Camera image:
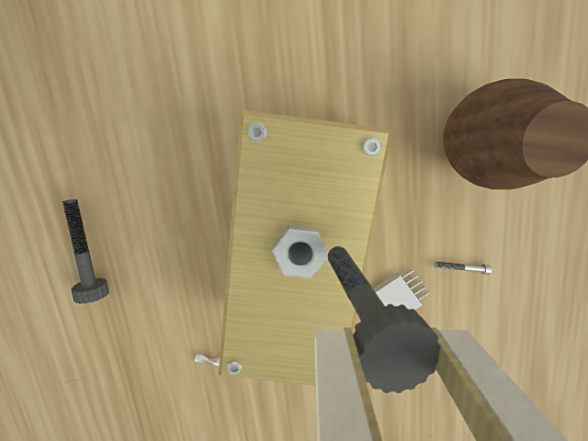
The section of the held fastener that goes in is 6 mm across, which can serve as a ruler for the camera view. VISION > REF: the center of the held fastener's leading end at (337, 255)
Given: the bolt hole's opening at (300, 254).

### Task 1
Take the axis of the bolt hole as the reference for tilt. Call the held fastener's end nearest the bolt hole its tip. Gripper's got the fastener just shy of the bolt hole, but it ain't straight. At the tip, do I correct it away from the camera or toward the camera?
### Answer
Away
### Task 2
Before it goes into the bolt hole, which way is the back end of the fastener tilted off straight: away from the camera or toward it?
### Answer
The back end is tilted 3° away from the camera.
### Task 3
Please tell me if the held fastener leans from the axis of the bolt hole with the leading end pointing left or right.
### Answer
left
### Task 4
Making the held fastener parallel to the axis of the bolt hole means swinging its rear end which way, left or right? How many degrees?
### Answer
left, 6°
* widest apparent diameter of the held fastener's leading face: 20 px
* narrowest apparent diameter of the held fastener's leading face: 18 px
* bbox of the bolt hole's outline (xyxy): [287, 242, 313, 266]
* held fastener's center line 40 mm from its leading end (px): (391, 343)
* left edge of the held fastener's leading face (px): (327, 257)
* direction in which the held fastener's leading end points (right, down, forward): [-0.11, -0.30, 0.95]
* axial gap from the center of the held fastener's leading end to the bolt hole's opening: 4.1 mm
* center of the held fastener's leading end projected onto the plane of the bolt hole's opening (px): (335, 250)
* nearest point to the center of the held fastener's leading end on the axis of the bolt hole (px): (300, 259)
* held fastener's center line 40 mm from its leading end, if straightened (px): (366, 338)
